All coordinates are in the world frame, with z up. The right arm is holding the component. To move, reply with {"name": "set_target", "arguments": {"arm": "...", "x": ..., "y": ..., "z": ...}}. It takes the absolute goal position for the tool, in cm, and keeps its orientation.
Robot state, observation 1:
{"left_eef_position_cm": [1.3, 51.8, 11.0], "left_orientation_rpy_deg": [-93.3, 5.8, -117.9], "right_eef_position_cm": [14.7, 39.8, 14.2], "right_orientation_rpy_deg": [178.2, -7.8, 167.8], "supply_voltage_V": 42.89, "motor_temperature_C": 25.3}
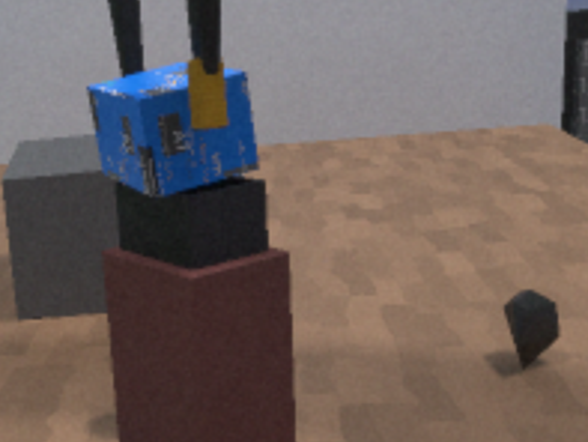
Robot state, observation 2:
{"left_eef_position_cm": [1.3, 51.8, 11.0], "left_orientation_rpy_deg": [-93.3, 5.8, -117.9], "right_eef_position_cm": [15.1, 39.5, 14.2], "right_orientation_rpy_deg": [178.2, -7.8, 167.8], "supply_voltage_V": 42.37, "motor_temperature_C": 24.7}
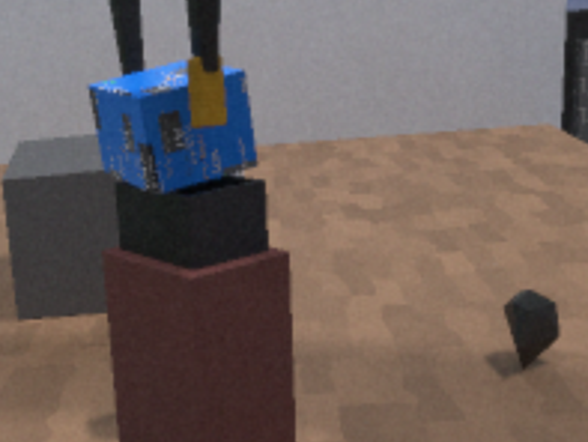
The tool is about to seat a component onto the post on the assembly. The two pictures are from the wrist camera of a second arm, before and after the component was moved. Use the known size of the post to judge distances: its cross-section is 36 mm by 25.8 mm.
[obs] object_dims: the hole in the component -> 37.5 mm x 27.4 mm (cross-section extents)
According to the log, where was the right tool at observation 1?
[14.7, 39.8, 14.2]
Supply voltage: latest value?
42.37 V
